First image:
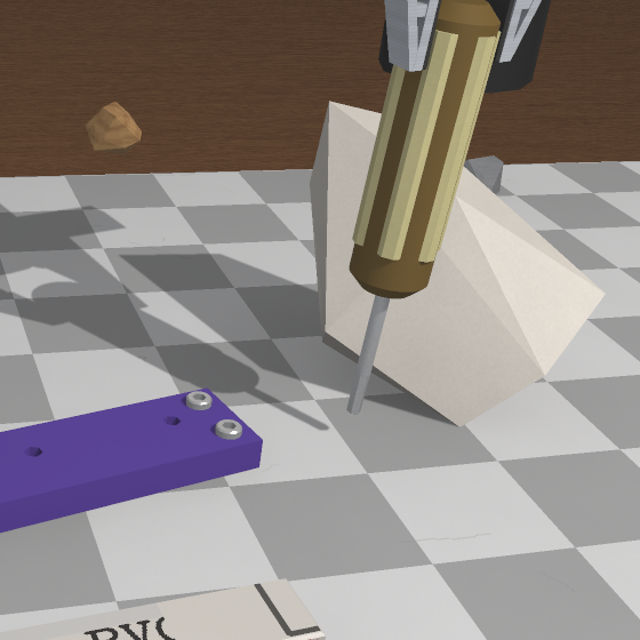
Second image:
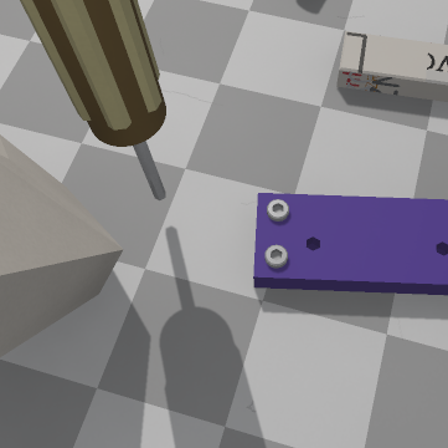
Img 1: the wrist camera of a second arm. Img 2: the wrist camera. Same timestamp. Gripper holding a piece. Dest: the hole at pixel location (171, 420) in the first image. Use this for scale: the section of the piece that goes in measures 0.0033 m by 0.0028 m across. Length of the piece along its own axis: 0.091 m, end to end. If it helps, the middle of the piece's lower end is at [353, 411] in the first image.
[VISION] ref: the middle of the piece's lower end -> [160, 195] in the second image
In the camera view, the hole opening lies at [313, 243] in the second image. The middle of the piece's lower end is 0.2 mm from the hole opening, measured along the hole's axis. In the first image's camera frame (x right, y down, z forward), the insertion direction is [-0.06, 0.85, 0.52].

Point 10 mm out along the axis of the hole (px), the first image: [175, 381]
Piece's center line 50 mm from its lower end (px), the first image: [406, 203]
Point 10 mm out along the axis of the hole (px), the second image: [316, 225]
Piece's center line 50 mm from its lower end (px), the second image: [107, 63]
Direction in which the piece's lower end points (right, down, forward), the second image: [0.07, 0.49, 0.87]
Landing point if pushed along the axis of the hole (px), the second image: [160, 196]
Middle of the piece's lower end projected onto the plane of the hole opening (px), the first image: [353, 412]
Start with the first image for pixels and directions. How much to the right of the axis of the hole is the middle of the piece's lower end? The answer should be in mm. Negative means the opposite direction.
39.9
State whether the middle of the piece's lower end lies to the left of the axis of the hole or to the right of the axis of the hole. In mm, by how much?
Right, 39.9 mm
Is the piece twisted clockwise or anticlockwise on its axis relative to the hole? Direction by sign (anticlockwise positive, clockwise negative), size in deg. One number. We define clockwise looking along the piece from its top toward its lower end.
2
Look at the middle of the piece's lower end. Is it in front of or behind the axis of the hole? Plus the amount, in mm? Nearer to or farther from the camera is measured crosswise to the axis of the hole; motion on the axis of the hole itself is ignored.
Behind, 14.2 mm
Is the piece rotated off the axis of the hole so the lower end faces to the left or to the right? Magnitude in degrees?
Left, 4°
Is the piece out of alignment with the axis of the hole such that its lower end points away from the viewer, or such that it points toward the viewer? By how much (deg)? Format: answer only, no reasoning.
Toward, 1°
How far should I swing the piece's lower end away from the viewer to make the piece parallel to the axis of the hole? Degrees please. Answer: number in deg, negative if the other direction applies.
1
